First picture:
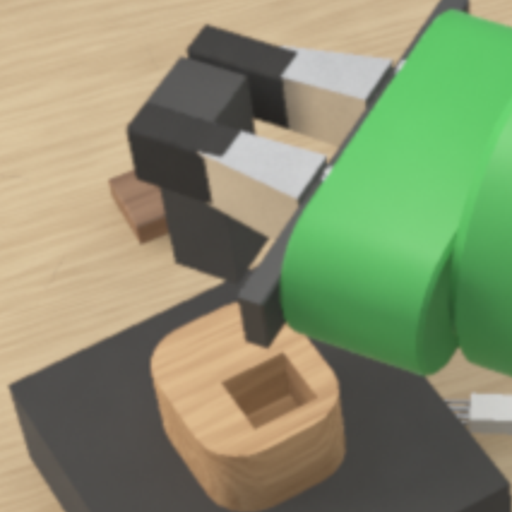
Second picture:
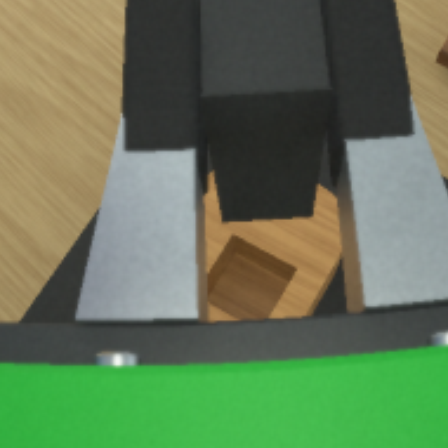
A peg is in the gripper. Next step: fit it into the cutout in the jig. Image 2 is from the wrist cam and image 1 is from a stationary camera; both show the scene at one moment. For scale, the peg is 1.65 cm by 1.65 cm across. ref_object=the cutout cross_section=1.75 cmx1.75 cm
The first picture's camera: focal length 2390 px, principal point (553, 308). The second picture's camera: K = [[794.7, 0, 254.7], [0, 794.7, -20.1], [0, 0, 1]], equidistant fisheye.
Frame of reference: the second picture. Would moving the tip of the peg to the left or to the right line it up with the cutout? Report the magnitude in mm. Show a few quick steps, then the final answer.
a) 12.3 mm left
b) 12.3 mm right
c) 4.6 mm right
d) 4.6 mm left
Leading end at (264, 179), cutout at (246, 281)
Gap along the axis ≈ 41.6 mm
Pushed straight in, it lands at (265, 241)
Its miss has a component of 19.7 px to the right
Scale that way ≈ 4.31 px/mm
Offset = 19.7 / 4.31 = 4.6 mm
Answer: d
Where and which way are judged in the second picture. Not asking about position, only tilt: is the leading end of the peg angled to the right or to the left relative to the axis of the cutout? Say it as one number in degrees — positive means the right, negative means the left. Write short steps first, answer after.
Leading end at (264, 179)
50 mm back along its center line: (262, 43)
If it were straight, that would be at (262, 43)
The difference has a component of 0.0 px to the right
At about 7.58 px/mm, that's 0.0 / 7.58 = 0.0 mm
Its back end leans asin(0.0 / 50) = 0° that way
Answer: 0
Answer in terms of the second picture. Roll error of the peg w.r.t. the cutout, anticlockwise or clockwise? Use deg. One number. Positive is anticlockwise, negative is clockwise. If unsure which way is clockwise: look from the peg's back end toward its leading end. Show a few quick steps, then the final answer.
Across its leading end, its midline runs from (220, 181) to (308, 176)
Matched to the cutout, that would run from (227, 159) to (303, 199)
So it's rolled about 33° anticlockwise
Answer: 33
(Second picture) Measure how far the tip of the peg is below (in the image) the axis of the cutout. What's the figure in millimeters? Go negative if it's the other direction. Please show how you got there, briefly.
Leading end at (264, 179), cutout at (246, 281)
Gap along the axis ≈ 41.6 mm
Pushed straight in, it lands at (265, 241)
Its miss has a component of 40.7 px toward the top of the picture
Scale that way ≈ 4.08 px/mm
Offset = 40.7 / 4.08 = 10.0 mm
Answer: -10.0
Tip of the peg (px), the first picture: (223, 250)
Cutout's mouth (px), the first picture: (269, 390)
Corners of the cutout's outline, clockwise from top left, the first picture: (220, 382), (283, 351), (318, 398), (254, 429)
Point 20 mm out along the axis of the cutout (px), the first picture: (260, 337)
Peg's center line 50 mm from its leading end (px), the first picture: (196, 96)
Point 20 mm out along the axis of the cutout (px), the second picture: (243, 259)
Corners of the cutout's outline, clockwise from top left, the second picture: (233, 233), (297, 268), (260, 331), (194, 294)
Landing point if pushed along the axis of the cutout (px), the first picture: (244, 363)
